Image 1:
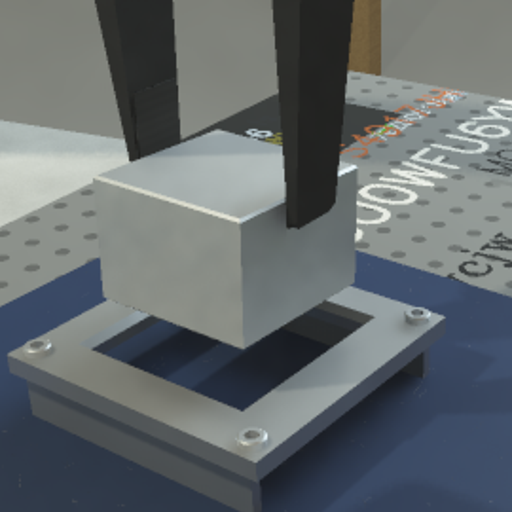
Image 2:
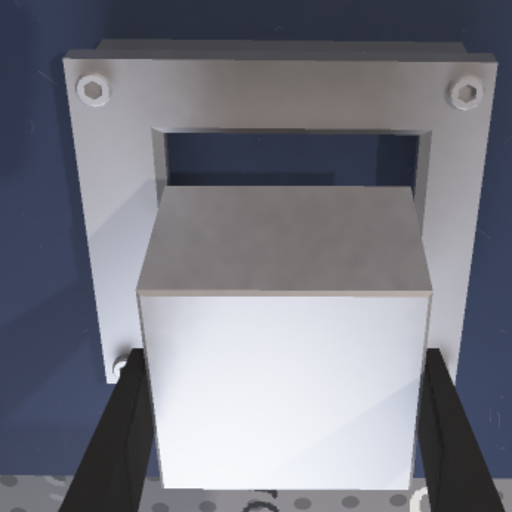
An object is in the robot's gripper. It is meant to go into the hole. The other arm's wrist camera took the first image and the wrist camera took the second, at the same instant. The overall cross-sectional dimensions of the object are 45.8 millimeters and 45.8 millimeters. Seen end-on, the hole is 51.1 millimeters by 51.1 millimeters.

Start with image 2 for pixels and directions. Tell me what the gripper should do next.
Tilt the object's back end 3° toward the viewer, pivoting on its leading end. Then slide it straight in.
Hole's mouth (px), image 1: [229, 330]
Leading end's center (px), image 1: [231, 291]
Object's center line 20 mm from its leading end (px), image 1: [229, 219]
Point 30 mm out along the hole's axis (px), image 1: [221, 225]
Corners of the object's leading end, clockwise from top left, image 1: [107, 299], [221, 243], [351, 284], [243, 349]
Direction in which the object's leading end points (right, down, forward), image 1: [-0.02, 0.88, 0.48]
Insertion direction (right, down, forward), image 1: [0.01, 0.86, 0.50]
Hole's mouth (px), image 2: [291, 247]
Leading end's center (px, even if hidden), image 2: [288, 281]
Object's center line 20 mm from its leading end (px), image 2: [286, 348]
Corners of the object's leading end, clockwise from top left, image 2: [169, 187], [406, 187], [392, 364], [186, 363]
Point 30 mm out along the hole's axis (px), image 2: [289, 335]
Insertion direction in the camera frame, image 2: [0.00, -0.49, 0.87]
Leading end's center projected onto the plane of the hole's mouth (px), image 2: [289, 252]
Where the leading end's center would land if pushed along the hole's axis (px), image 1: [234, 328]

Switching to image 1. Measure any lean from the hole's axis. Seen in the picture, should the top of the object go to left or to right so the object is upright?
left

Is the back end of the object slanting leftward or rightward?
It slants rightward.
